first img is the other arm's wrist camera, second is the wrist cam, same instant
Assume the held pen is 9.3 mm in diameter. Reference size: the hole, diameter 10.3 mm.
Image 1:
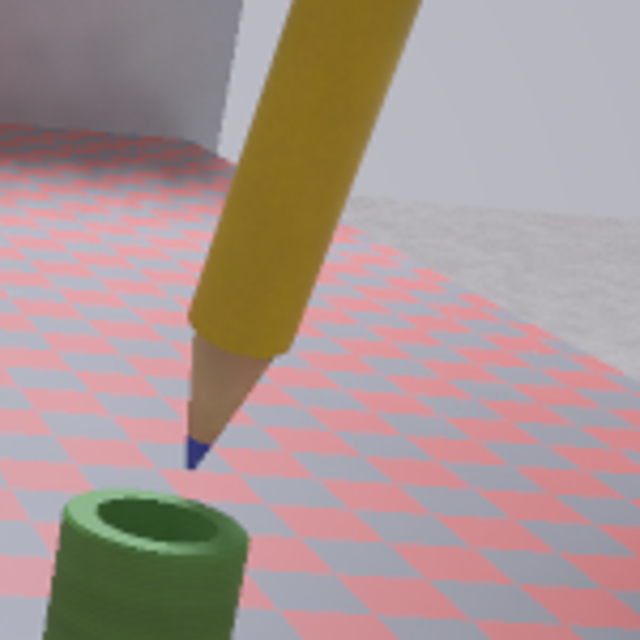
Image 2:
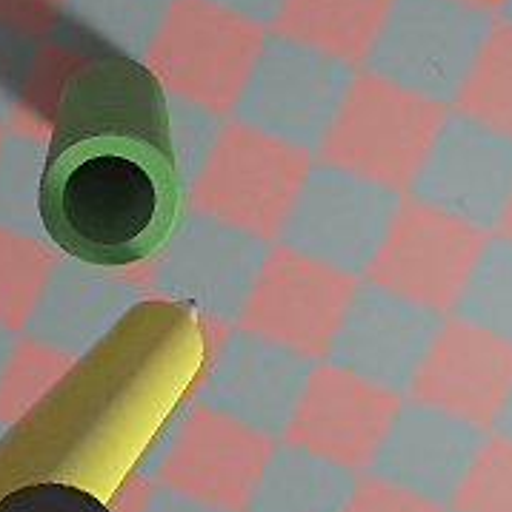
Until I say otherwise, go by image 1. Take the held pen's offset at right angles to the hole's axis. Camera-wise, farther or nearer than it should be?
Farther

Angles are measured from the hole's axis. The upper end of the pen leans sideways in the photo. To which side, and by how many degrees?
Right, 7.6°

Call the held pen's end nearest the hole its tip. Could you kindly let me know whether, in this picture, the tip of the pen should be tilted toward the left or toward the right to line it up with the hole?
The tip should be tilted toward the right.

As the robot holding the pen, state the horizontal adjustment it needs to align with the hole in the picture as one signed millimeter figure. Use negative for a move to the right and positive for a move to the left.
+2.0 mm

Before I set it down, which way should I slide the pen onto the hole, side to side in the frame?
Left

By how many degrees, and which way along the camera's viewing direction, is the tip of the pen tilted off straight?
15.4° away from the camera

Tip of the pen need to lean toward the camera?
Yes

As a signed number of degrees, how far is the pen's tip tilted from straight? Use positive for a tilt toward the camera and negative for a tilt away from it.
-15.4°
